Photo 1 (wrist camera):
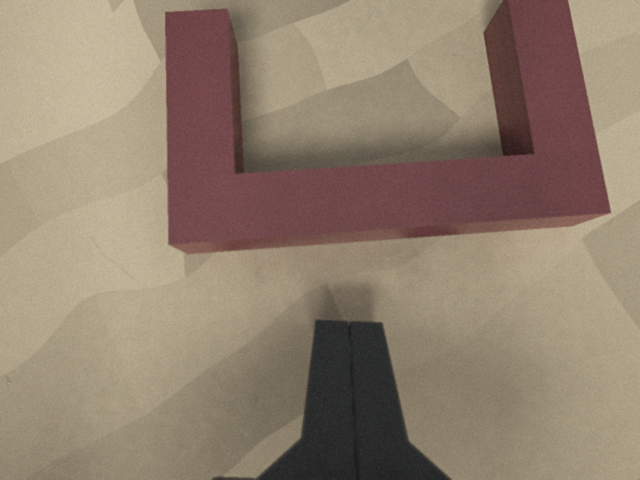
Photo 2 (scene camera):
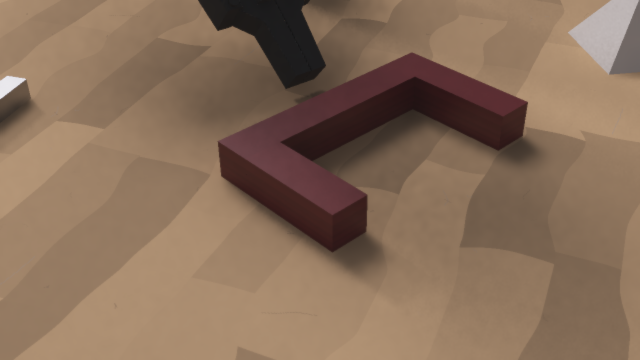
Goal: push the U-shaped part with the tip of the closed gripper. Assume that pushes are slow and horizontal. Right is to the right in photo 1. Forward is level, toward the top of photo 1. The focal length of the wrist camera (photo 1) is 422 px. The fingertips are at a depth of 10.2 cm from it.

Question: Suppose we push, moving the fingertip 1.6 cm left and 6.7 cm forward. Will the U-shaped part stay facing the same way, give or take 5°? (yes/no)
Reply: no
